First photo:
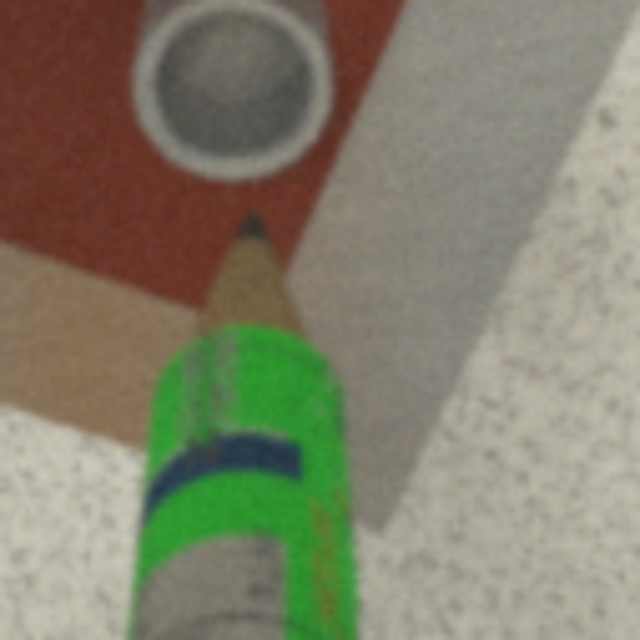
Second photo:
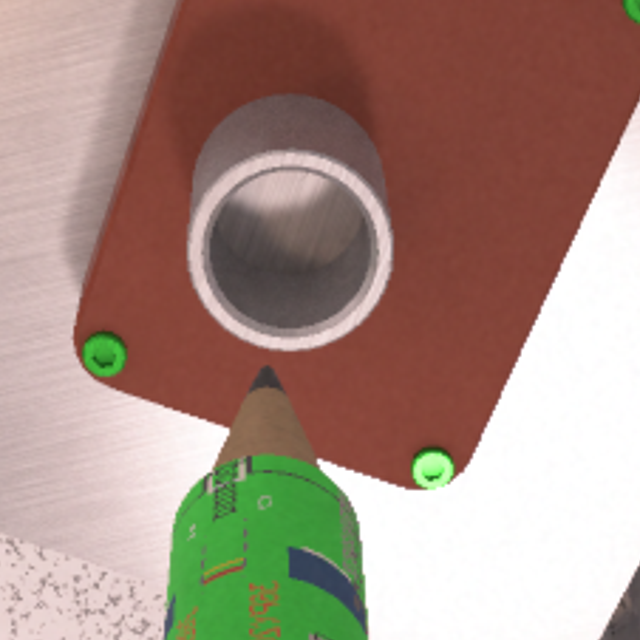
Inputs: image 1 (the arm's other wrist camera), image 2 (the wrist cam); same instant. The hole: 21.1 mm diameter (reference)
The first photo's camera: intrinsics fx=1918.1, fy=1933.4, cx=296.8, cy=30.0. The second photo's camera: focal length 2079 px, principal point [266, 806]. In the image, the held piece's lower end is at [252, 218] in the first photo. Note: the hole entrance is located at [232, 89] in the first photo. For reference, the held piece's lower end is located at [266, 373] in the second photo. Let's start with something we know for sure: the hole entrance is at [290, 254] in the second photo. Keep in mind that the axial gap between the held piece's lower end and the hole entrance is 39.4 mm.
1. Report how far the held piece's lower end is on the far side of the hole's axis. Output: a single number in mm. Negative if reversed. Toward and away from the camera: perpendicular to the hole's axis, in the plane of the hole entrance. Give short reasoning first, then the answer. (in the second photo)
The second photo: leading end at [266, 373], hole at [290, 254]
The first photo: leading end at [252, 218], hole at [232, 89]
Let g be the gap along the axis, d the offset away from the second photo's camera, and s the offset to the right in the second photo
s ≈ -3.1 mm
In the second photo it looks 13.1 mm out along the axis: 0.34 g + 0.94 d + 0.02 s = 13.1
In the first photo it looks 14.7 mm out along the axis: 0.37 g - 0.93 d + 0.04 s = 14.7
Solving: g = 39.4 mm, d = -0.3 mm
So: -0.3
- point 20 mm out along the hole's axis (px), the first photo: [229, 149]
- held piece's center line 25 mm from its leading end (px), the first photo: [250, 325]
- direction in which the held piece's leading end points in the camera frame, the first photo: [-0.01, -0.35, 0.94]
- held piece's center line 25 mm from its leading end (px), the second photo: [266, 467]
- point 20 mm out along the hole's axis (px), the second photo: [291, 310]
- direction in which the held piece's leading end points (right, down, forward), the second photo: [0.00, -0.57, 0.82]
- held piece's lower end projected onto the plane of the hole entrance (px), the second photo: [266, 253]
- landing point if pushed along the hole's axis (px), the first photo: [254, 90]
